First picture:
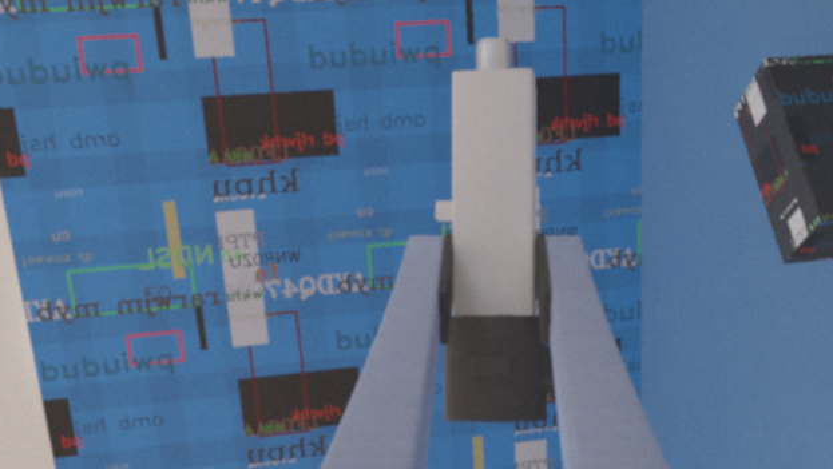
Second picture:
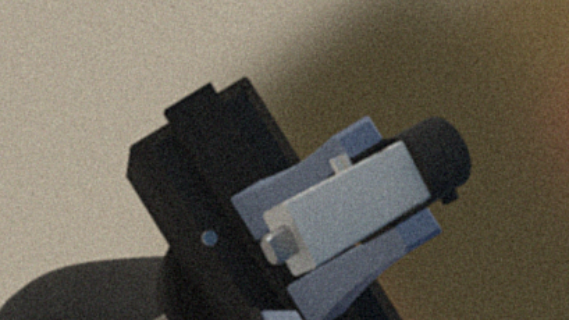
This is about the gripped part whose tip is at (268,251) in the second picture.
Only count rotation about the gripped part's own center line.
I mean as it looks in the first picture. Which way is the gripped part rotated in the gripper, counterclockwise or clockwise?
counterclockwise
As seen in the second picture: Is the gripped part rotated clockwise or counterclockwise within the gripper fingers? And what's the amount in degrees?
7 degrees clockwise
